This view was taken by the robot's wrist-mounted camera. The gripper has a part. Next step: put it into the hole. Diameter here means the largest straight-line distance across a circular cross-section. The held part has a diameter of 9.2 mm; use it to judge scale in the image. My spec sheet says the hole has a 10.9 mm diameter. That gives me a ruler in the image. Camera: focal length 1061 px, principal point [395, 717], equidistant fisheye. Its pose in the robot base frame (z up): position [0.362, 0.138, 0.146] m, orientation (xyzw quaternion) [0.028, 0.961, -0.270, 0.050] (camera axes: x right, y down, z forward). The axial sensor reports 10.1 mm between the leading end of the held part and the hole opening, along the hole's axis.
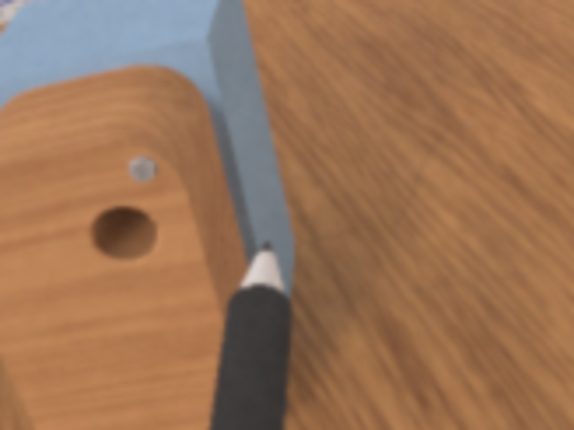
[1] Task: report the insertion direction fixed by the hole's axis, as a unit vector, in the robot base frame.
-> [0.00, -1.00, 0.00]
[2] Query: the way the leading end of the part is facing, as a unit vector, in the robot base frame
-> [0.01, -1.00, -0.05]
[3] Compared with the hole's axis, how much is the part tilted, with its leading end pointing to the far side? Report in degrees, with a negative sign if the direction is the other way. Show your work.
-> Leading end at [267, 243]
30 mm back along its center line: [254, 356]
If it were straight, that would be at [254, 365]
The difference has a component of 9.4 px to the near side
At about 5.85 px/mm, that's 9.4 / 5.85 = 1.6 mm
Its tail end leans asin(1.6 / 30) = 3° that way, so its leading end points to the far side
Answer: +3
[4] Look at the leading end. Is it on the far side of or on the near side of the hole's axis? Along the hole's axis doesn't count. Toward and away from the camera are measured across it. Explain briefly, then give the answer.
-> Leading end at [267, 243], hole at [124, 235]
Gap along the axis ≈ 10.1 mm
Pushed straight in, it lands at [271, 210]
Its miss has a component of 50.5 px to the near side
Scale that way ≈ 5.11 px/mm
Offset = 50.5 / 5.11 = 9.9 mm
Answer: Near side
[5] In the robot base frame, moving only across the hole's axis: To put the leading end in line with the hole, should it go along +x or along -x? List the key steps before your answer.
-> Move right ≈ -22.4 mm, along [-0.92, 0.00, -0.40]
Move to the far side ≈ 9.9 mm, along [0.40, 0.00, -0.92]
x: -22.4 × -0.92 + 9.9 × 0.4 = 24.6 mm
Answer: +x
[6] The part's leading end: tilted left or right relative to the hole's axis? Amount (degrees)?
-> 1° right
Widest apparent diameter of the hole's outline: 66 px
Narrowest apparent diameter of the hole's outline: 54 px
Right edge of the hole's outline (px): [157, 240]
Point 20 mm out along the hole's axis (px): [104, 306]
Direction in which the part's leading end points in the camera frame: [-0.03, -0.82, 0.57]
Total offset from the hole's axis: 24.5 mm
